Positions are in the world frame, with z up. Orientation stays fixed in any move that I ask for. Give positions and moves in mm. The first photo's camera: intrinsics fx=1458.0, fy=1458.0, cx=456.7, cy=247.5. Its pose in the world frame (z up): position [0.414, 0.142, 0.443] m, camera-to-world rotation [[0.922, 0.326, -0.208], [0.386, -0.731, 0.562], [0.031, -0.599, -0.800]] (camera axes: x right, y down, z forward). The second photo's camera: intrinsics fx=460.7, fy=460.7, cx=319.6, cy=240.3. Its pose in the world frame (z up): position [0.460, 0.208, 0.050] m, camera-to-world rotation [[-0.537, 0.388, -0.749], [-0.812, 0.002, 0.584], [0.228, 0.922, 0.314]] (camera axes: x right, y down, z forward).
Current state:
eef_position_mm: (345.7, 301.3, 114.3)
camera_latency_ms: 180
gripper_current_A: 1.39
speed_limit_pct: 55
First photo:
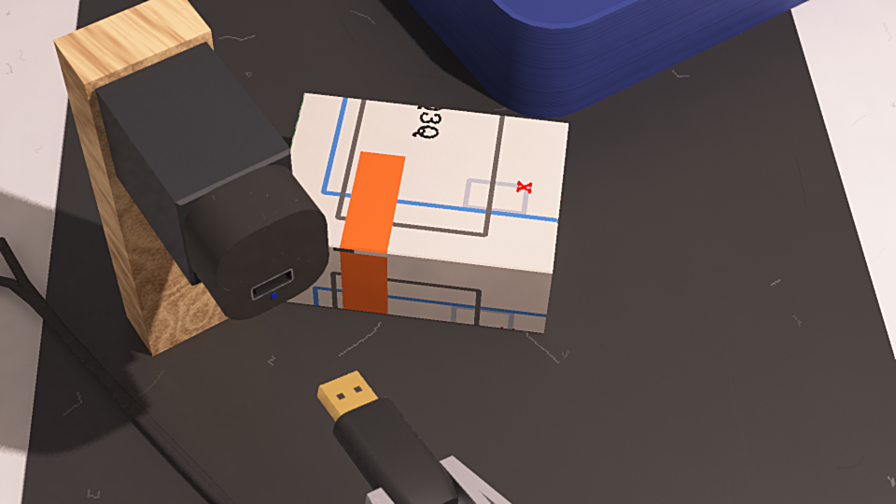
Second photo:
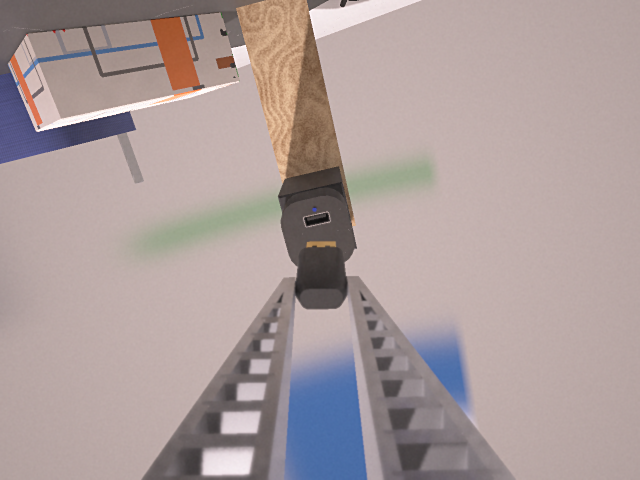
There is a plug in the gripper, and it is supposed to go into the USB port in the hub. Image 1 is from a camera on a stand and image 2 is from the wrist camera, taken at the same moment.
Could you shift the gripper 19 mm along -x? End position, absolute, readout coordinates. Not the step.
(326.7, 301.3, 114.3)

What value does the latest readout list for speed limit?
55%
